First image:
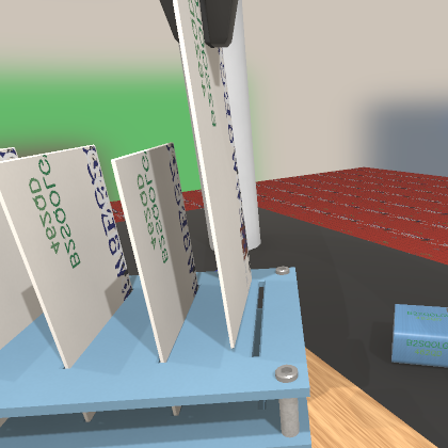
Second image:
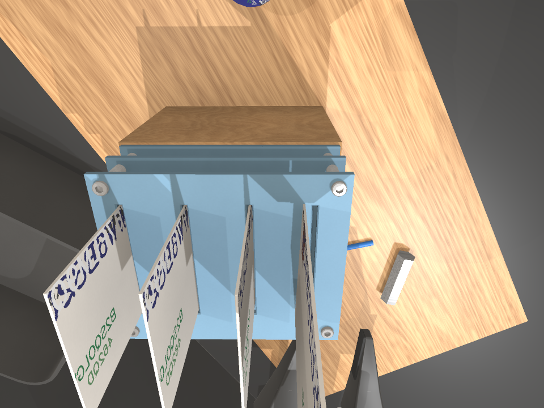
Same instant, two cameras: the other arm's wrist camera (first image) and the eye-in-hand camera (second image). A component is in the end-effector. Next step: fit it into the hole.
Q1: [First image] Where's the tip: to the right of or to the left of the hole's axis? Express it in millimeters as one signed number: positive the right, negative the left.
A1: -5.1
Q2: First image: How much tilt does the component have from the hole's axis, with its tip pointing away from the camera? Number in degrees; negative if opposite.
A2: -2
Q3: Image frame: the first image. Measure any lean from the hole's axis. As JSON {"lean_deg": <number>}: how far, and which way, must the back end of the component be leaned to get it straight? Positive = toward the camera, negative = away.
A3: {"lean_deg": 2}
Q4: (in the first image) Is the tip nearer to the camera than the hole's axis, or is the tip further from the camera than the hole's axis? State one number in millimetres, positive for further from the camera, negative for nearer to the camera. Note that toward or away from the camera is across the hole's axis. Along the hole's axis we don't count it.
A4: +2.2
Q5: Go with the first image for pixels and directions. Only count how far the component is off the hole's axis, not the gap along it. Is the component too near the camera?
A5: No
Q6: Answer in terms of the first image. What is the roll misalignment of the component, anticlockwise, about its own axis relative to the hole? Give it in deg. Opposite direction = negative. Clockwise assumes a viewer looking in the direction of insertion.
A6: -2
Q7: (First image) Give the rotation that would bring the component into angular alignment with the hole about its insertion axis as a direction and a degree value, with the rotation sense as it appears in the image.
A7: anticlockwise 2 deg
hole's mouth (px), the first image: [258, 311]
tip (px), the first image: [243, 307]
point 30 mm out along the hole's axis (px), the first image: [250, 223]
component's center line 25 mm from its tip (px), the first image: [233, 235]
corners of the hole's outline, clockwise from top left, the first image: [258, 280], [264, 280], [258, 355], [251, 355]
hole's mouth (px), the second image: [312, 264]
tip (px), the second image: [299, 262]
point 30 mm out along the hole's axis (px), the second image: [319, 315]
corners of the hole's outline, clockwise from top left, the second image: [312, 206], [317, 206], [311, 313], [307, 313]
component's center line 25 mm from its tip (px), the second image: [301, 301]
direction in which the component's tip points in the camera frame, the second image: [0.04, -0.42, 0.91]
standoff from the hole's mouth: 0.8 mm
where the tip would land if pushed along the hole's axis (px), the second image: [299, 261]
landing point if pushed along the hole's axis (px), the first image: [243, 310]
